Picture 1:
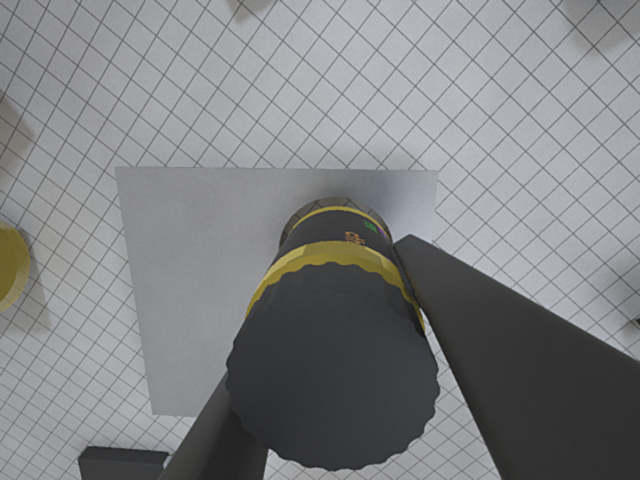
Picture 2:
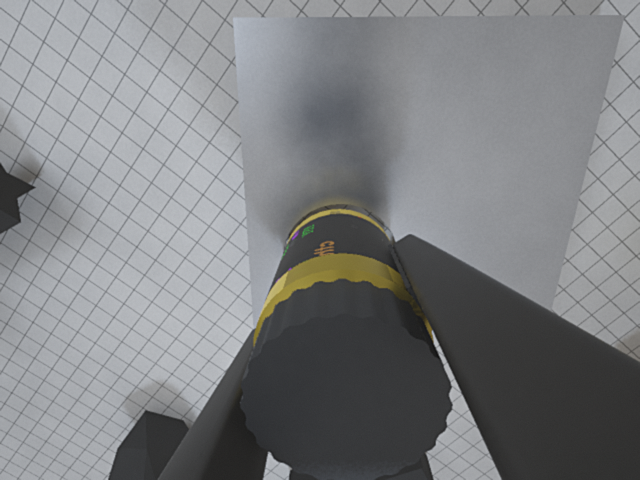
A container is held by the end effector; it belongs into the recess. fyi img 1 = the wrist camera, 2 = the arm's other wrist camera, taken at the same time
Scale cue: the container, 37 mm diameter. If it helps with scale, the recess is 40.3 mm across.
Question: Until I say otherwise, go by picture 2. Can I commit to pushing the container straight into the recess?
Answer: Yes. It's lined up and straight, so slide it straight in.
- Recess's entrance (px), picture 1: (335, 254)
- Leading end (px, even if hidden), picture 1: (337, 258)
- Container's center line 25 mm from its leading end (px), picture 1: (335, 289)
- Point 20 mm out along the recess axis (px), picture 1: (334, 276)
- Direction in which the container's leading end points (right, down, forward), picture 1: [0.07, -0.26, 0.96]
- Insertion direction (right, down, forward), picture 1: [0.07, -0.26, 0.96]
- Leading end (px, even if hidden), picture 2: (338, 260)
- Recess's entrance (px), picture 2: (340, 260)
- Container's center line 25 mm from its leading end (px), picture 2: (340, 295)
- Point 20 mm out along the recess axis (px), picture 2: (341, 286)
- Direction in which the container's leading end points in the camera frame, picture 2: [0.04, -0.31, 0.95]
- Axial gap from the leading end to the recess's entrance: 0.19 cm
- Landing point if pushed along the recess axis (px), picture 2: (338, 257)
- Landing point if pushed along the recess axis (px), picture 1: (337, 256)
